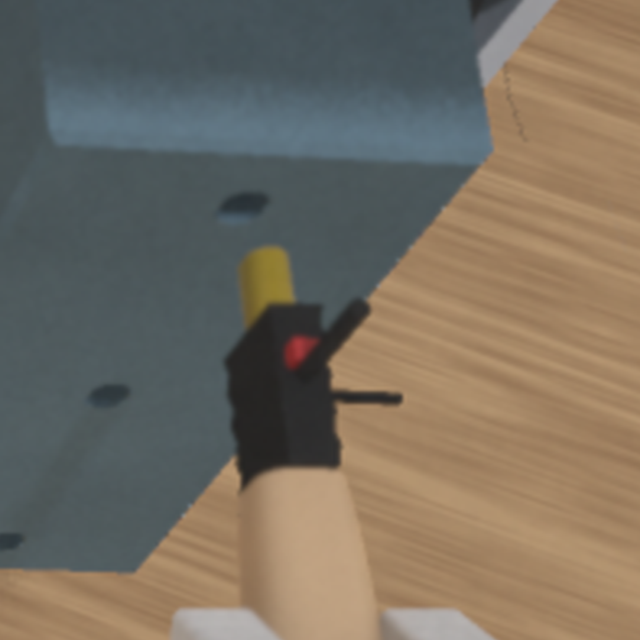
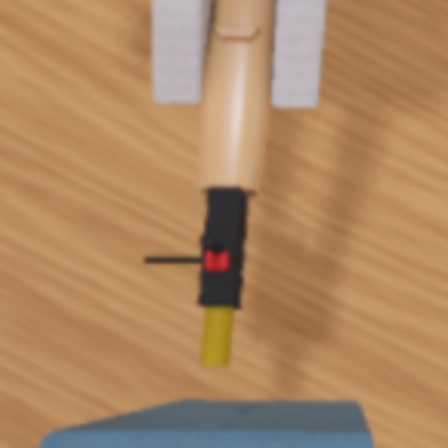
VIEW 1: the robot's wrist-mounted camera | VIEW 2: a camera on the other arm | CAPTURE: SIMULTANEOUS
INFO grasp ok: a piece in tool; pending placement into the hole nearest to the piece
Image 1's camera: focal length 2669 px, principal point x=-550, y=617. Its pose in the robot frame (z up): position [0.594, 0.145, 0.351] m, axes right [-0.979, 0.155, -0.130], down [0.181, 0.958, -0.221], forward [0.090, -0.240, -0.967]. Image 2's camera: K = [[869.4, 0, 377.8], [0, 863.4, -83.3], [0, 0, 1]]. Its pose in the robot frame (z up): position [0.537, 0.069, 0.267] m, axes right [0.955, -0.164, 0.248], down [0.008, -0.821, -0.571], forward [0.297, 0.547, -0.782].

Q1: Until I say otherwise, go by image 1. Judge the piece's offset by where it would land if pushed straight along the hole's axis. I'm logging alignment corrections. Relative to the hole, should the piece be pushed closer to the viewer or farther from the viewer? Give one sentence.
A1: It should be pushed farther from the viewer.
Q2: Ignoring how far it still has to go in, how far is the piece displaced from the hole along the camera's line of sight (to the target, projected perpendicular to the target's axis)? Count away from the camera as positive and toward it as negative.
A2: -2.0 mm
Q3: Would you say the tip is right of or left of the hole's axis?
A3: right
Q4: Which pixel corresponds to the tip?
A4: x=262, y=260
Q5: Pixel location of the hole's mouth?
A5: x=242, y=208
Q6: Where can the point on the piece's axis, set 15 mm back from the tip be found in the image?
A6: x=286, y=446
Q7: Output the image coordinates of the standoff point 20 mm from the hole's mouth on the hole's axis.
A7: x=273, y=450
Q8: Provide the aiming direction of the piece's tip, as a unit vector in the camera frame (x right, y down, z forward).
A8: [0.00, -0.93, 0.37]
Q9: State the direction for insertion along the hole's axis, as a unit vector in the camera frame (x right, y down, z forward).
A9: [0.00, -0.93, 0.37]
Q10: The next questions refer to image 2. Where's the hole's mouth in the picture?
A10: x=212, y=426
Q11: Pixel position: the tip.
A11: x=214, y=366
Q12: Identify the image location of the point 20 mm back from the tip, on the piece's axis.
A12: x=230, y=178
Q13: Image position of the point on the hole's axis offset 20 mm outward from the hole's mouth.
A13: x=228, y=231
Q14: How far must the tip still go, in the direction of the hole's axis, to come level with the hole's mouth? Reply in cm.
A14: 0.57 cm
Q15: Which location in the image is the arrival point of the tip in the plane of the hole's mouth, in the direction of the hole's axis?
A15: x=209, y=427
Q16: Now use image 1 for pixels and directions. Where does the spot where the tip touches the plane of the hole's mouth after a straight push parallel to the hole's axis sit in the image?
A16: x=253, y=192
